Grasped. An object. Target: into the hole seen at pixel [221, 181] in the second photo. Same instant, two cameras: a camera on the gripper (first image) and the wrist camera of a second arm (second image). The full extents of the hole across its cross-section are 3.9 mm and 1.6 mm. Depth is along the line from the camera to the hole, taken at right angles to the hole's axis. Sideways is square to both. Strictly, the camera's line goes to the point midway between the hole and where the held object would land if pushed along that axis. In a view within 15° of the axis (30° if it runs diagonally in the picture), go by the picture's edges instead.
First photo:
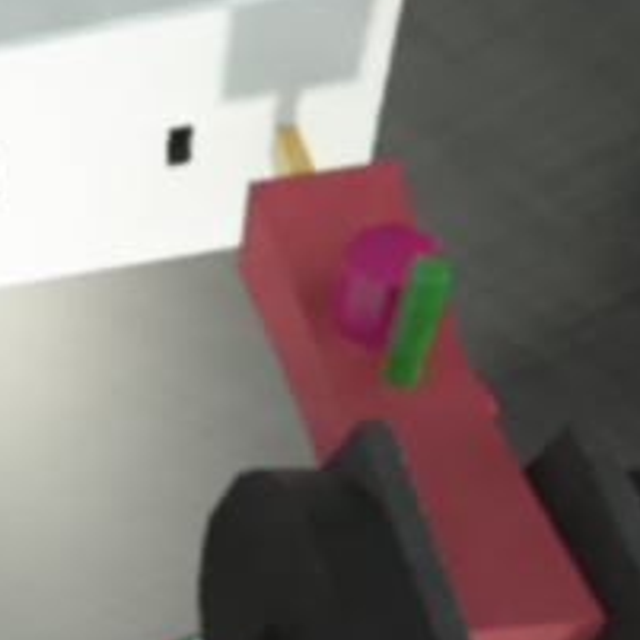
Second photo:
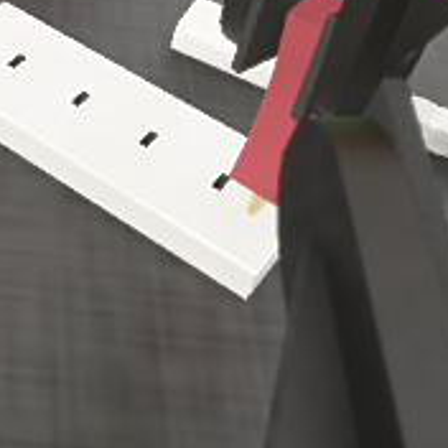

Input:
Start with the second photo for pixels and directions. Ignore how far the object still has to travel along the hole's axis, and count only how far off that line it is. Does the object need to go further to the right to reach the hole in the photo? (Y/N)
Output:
N
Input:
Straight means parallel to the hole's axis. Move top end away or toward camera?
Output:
toward
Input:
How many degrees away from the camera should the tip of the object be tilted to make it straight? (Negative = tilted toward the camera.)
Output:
2°
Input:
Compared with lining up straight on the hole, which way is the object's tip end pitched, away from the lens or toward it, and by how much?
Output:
Toward the lens, 2°
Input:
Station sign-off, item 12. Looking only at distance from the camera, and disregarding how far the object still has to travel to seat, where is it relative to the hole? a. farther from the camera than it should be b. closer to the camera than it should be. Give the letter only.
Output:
b
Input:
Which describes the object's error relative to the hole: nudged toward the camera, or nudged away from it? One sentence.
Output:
It's nudged toward the camera.
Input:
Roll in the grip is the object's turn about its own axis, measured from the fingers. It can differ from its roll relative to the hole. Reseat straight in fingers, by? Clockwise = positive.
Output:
+14°
